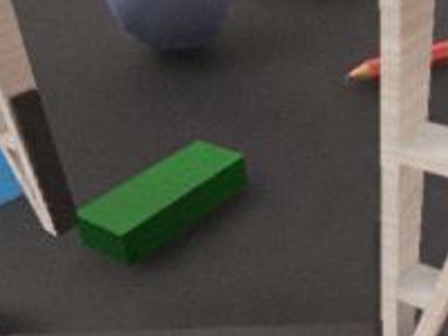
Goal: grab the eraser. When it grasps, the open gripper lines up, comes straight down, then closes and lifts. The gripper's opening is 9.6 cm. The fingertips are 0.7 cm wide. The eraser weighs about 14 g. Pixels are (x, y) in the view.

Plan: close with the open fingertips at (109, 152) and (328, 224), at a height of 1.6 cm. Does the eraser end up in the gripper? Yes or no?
No
